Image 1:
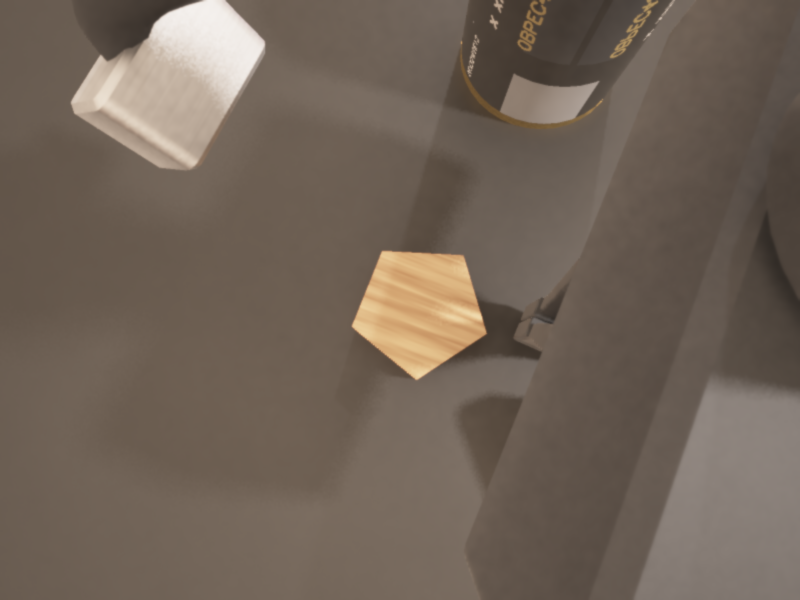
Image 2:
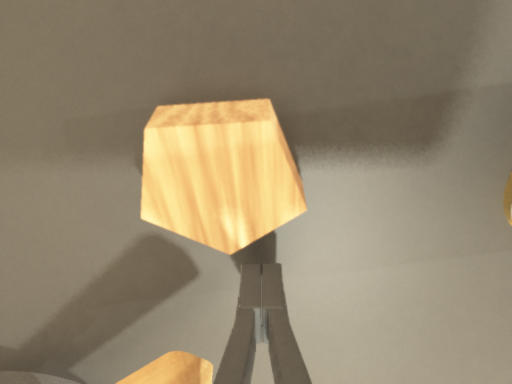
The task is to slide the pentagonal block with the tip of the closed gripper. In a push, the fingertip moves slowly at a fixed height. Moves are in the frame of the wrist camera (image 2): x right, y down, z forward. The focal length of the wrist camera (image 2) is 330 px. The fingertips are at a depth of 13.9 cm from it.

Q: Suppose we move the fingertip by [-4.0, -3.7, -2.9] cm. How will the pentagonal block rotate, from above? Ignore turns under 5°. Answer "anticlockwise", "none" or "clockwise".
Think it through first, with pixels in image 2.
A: The push goes from [261, 282] to [143, 194].
In image 2, it goes mostly left.
The center of mass is at [221, 179].
The push's line passes below the center of mass.
Pushing left, below the center of mass, turns it clockwise.
Answer: clockwise
